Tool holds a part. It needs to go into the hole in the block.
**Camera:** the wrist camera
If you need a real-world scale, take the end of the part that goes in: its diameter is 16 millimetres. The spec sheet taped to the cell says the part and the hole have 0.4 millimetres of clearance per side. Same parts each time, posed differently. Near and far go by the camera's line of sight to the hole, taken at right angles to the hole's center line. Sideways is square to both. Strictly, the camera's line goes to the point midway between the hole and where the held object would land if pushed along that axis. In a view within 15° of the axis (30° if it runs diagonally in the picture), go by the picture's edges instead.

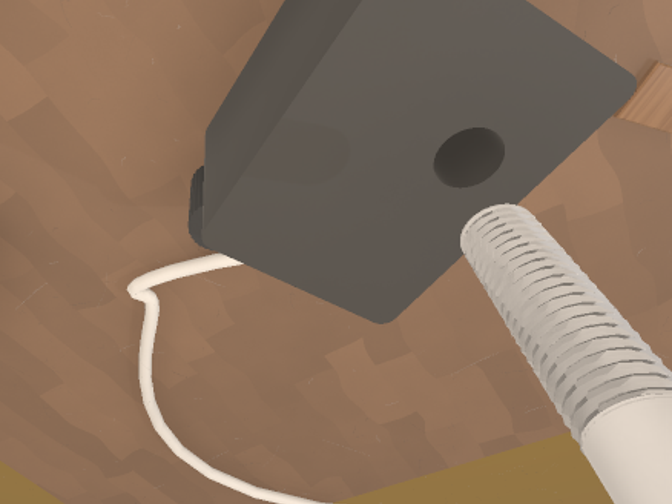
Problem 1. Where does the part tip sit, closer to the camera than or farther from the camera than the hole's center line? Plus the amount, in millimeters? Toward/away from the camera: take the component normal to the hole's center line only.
1.7 mm farther
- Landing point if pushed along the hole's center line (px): (456,173)
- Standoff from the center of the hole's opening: 26.0 mm

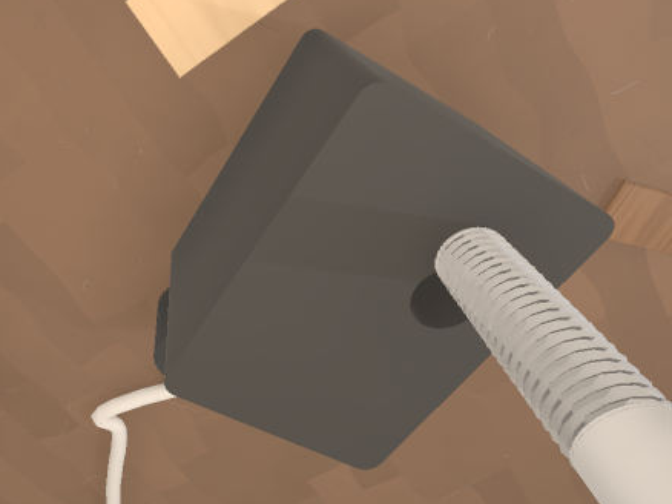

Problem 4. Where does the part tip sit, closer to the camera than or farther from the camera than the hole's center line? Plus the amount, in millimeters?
7.2 mm closer
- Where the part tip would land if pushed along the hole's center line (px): (468,255)
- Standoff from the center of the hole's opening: 0.5 mm

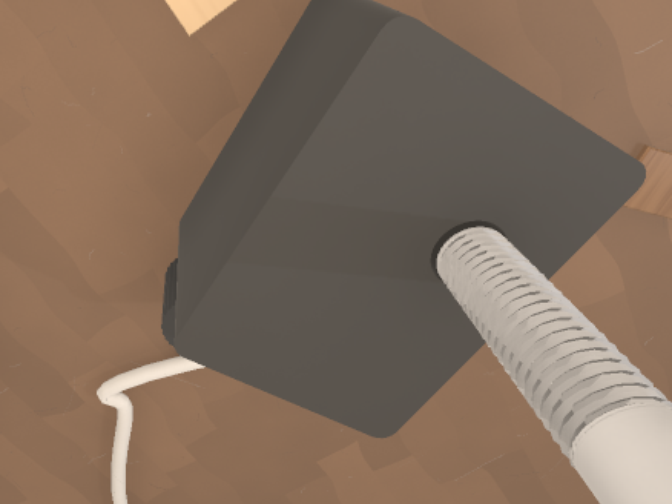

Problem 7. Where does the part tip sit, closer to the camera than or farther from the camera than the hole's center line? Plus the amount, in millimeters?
0.0 mm
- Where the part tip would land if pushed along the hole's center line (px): (469,254)
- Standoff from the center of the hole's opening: 1.0 mm

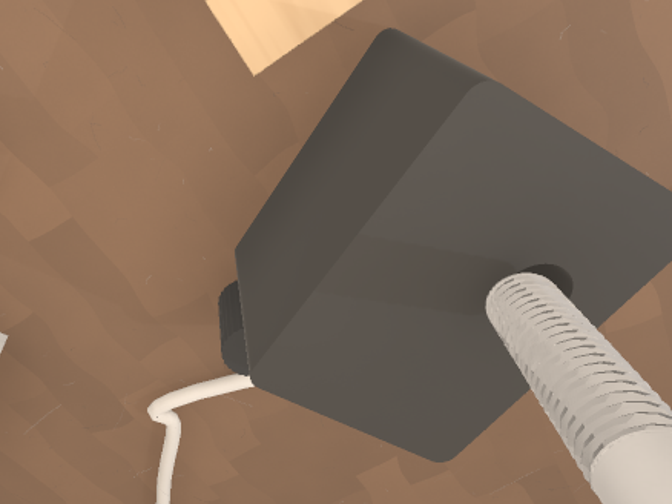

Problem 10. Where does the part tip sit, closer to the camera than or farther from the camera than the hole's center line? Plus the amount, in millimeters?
4.7 mm closer
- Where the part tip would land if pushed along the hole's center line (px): (511,291)
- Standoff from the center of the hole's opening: 4.4 mm

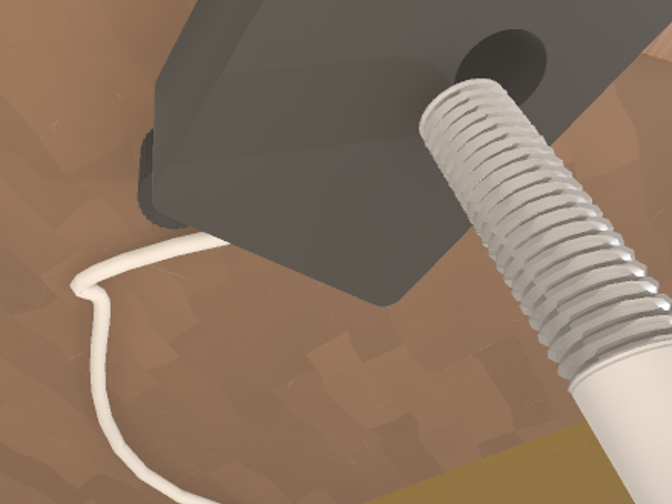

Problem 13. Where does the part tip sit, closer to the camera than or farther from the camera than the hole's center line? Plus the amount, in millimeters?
4.3 mm closer
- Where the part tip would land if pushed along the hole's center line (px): (447,100)
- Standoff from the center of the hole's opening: 5.6 mm

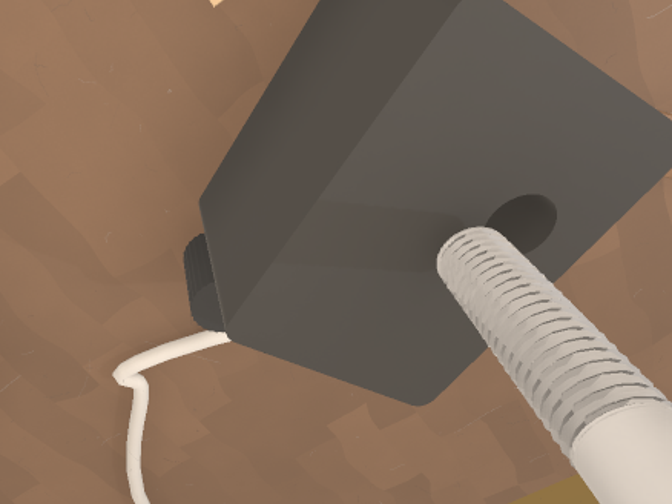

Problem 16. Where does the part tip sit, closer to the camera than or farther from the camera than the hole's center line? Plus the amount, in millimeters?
6.8 mm closer
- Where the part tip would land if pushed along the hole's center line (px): (460,245)
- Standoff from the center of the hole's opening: 4.6 mm

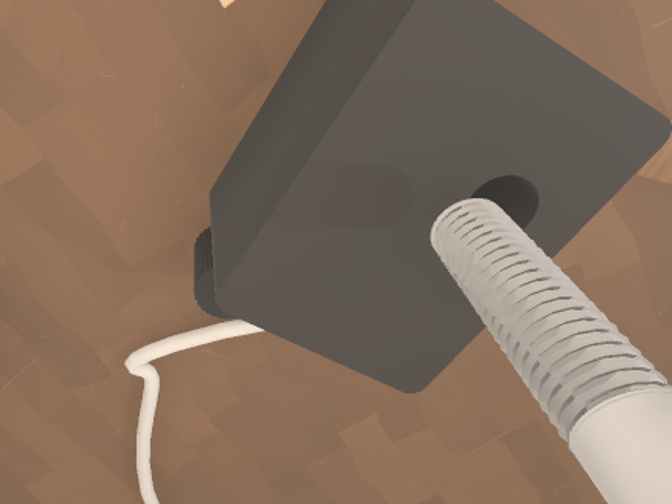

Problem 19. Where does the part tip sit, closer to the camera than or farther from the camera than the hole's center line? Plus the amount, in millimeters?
10.6 mm closer
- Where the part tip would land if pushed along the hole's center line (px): (444,205)
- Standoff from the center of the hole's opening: 11.6 mm

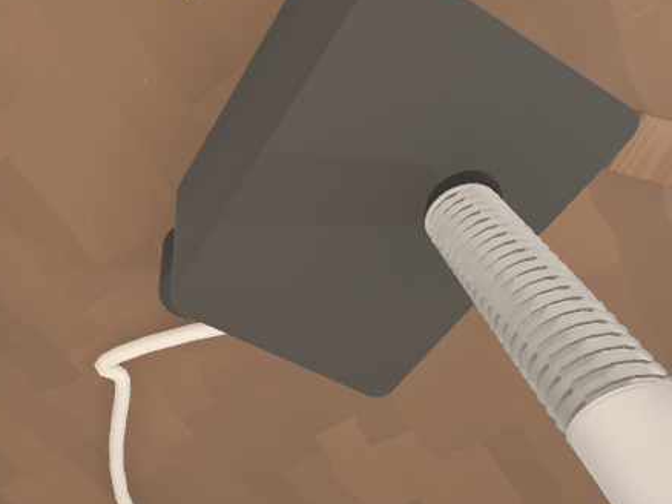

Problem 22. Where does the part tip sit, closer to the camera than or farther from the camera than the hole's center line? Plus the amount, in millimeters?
4.0 mm closer
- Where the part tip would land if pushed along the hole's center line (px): (447,199)
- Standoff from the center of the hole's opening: 7.3 mm
